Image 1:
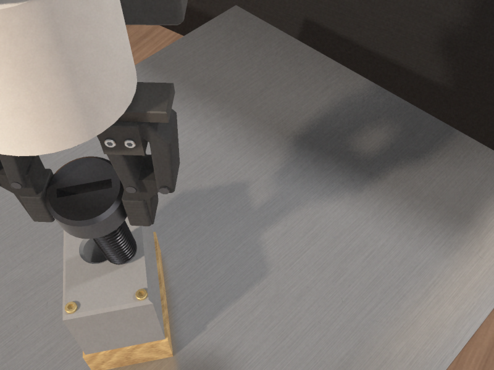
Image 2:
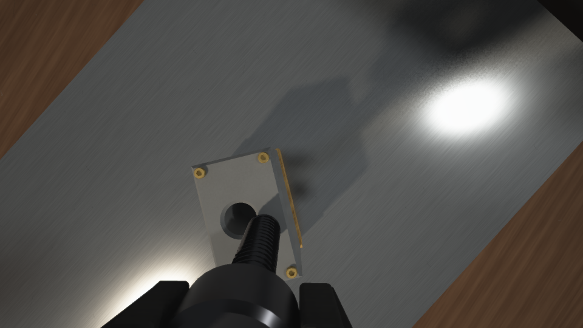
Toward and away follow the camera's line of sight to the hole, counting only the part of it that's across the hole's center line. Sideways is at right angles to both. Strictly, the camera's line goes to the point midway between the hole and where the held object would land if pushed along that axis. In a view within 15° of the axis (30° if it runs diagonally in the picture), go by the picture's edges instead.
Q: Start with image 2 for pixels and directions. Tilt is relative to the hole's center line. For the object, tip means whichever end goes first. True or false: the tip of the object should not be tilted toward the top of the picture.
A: True
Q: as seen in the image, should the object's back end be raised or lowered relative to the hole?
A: it should be raised.
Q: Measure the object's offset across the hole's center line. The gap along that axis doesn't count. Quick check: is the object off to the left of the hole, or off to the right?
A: It's off to the right.
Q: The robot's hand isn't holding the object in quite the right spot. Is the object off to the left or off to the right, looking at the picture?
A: It's off to the right.
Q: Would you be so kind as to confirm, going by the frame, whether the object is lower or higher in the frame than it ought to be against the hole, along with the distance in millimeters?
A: Lower, 4.5 mm
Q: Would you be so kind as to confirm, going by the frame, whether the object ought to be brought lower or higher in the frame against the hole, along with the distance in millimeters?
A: Higher, 4.5 mm
